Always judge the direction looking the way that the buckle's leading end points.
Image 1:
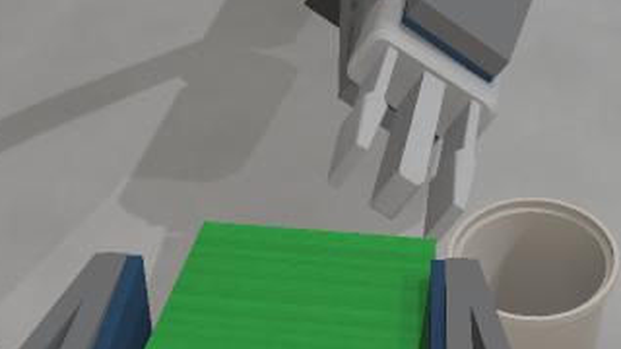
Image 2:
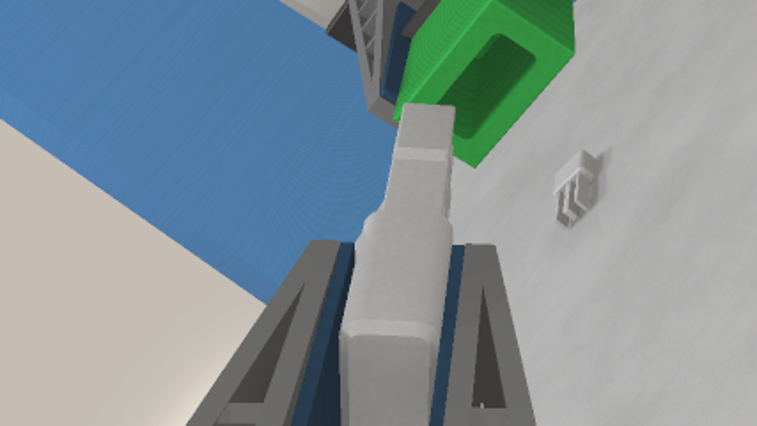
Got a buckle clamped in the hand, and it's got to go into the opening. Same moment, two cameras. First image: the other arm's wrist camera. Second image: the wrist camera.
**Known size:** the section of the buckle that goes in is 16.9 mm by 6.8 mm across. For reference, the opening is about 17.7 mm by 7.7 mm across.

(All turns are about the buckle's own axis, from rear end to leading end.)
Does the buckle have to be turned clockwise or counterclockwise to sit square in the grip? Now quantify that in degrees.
2.8° counterclockwise

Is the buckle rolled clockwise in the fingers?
Yes

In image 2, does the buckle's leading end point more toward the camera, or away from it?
Away
